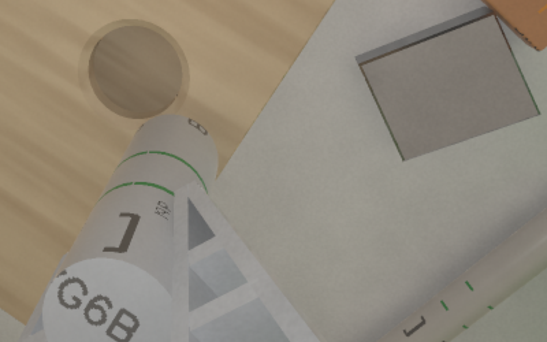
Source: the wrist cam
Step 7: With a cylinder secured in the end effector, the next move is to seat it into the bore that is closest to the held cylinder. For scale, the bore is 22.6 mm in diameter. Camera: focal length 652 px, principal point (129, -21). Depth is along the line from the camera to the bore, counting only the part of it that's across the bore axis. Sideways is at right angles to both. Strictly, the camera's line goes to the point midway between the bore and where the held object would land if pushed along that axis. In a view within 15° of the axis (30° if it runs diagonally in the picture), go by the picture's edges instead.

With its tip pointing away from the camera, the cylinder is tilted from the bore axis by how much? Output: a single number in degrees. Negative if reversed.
0

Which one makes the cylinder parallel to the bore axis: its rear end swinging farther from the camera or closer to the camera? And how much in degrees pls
0°

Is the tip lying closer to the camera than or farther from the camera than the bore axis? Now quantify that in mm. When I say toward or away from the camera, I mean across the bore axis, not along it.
10 mm farther

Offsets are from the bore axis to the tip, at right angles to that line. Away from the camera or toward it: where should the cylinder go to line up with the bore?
Toward it

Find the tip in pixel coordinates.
(173, 157)

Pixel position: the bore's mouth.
(132, 75)

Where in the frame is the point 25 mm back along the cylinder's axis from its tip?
(153, 211)

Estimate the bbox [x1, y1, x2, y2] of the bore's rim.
[86, 27, 180, 121]

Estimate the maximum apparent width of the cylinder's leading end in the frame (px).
91

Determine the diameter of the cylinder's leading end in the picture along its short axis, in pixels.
82

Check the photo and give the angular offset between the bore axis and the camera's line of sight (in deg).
20

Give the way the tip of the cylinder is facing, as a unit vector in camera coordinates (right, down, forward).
[0.21, -0.14, 0.97]

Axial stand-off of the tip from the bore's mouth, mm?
6 mm

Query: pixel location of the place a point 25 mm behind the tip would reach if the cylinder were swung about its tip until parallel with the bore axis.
(153, 211)

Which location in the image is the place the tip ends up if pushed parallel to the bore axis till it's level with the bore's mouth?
(177, 147)

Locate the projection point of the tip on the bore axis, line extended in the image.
(127, 82)
